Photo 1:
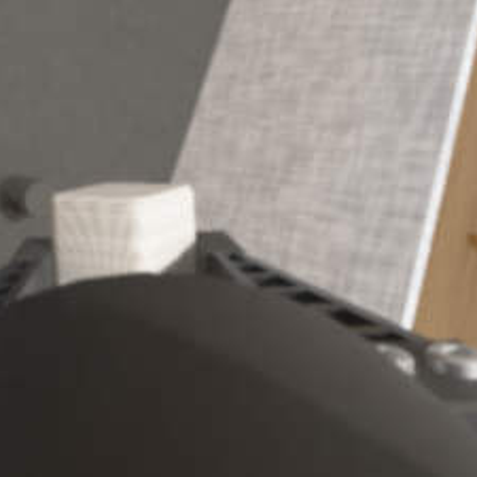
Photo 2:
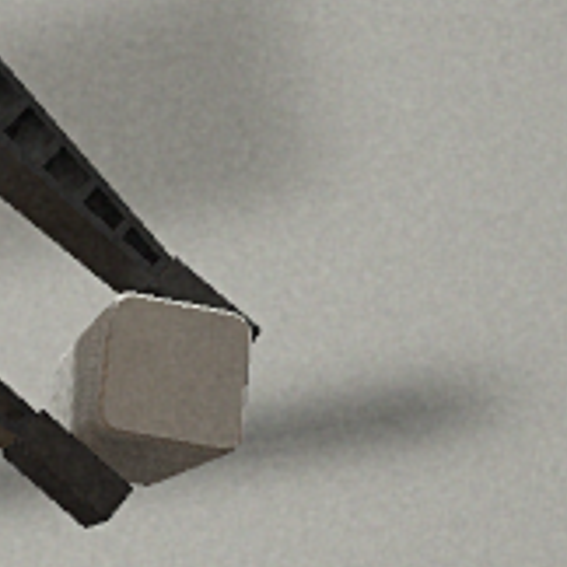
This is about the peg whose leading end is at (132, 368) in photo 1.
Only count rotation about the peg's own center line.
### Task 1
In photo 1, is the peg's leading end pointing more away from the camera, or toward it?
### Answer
Away
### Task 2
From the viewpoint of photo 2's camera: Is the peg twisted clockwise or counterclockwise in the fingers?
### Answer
Counterclockwise
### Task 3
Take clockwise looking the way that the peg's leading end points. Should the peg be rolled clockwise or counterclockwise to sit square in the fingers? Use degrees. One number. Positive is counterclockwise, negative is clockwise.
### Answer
31.7
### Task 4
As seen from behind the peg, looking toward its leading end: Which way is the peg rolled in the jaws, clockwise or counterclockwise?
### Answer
Clockwise
